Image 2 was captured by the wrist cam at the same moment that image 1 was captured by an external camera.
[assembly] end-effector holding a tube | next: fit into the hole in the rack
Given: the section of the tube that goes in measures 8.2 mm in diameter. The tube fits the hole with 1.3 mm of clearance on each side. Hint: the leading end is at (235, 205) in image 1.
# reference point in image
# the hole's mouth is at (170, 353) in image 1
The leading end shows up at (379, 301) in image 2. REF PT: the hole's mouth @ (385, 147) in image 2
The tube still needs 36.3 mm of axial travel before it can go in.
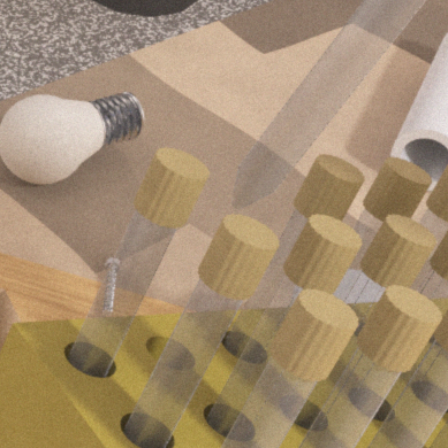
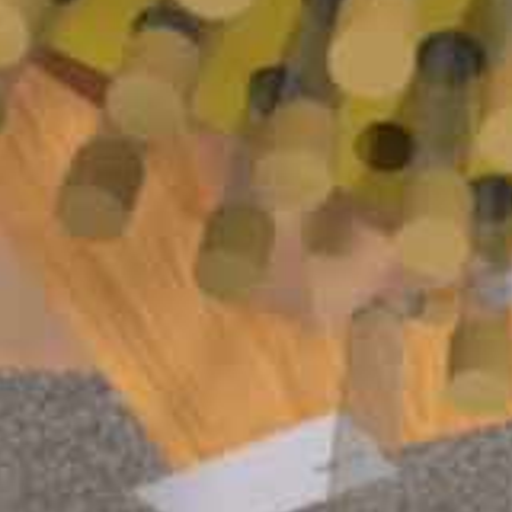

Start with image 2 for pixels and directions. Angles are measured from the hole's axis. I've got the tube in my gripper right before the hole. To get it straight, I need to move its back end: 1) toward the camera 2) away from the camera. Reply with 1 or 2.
2
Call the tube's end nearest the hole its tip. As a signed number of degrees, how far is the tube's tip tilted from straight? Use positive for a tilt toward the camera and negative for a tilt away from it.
-11°
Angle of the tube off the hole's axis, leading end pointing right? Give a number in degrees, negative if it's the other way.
-1
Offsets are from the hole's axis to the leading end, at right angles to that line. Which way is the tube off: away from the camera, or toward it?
away
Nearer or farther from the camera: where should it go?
nearer
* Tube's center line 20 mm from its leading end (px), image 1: (296, 127)
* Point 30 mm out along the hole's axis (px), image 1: (231, 232)
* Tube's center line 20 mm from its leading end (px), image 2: (371, 382)
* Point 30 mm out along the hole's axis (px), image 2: (368, 265)
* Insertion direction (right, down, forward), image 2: [0.13, -0.68, 0.72]
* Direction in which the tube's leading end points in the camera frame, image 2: [0.09, -0.54, 0.84]
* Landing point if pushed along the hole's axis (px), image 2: (398, 153)
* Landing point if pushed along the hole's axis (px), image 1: (161, 353)
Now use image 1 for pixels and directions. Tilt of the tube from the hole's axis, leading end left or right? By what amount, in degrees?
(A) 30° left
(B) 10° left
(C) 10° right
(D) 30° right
B
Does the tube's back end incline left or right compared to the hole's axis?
Right
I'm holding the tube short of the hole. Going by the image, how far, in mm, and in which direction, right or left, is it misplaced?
2 mm, left
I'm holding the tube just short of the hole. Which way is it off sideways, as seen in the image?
Left.
